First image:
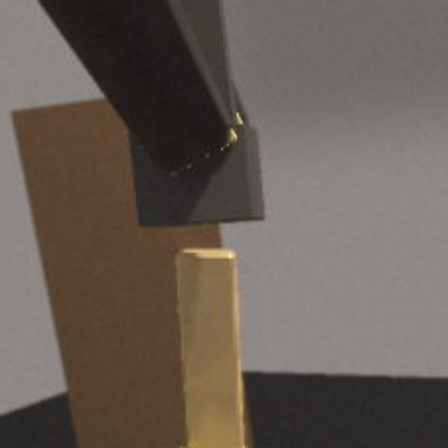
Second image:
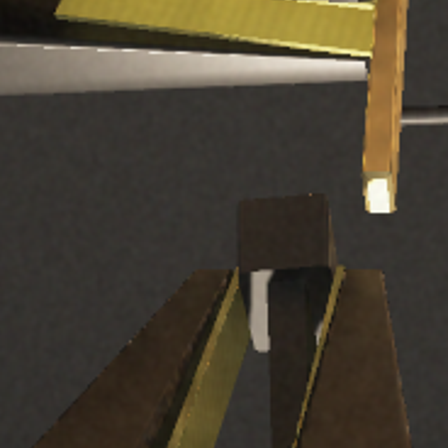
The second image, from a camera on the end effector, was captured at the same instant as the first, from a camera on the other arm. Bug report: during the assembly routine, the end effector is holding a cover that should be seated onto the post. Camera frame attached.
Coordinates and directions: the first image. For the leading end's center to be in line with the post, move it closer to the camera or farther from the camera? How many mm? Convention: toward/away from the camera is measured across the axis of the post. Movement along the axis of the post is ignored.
9.2 mm farther
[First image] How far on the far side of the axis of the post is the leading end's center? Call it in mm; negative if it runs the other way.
-9.2
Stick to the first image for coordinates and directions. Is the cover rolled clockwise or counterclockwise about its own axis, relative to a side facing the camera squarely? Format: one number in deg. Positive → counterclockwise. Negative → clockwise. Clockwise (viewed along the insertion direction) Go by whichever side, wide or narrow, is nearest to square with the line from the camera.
-9.5
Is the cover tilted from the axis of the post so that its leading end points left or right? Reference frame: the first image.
right
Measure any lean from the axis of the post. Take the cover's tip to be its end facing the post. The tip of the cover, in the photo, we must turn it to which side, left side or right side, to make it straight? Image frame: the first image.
left
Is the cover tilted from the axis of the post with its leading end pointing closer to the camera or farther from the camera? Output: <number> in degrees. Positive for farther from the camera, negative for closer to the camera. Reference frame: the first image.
-7.3
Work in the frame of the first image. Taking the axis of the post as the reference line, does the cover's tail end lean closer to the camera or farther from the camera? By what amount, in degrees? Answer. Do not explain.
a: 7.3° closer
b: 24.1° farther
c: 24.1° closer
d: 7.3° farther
d
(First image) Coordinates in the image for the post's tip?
[205, 251]
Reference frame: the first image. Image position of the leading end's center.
[204, 224]
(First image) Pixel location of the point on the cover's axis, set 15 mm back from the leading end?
[189, 80]
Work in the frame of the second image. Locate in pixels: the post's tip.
[378, 195]
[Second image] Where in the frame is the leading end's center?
[290, 235]
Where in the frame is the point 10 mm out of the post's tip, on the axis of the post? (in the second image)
[373, 272]
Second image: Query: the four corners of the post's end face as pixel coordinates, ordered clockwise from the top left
[366, 177], [386, 177], [390, 212], [370, 212]
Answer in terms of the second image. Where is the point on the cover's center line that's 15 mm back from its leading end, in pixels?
[292, 351]
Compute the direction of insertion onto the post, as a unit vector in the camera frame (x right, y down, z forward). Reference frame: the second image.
[-0.02, -0.81, 0.58]
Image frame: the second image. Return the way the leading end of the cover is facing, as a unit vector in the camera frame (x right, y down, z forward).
[-0.13, -0.77, 0.63]
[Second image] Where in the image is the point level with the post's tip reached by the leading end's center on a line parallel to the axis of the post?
[293, 204]
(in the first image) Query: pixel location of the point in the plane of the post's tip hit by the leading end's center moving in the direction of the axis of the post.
[206, 262]
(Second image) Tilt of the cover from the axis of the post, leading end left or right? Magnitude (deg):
6.0° left
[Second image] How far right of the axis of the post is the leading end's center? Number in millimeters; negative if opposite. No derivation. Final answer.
-8.8
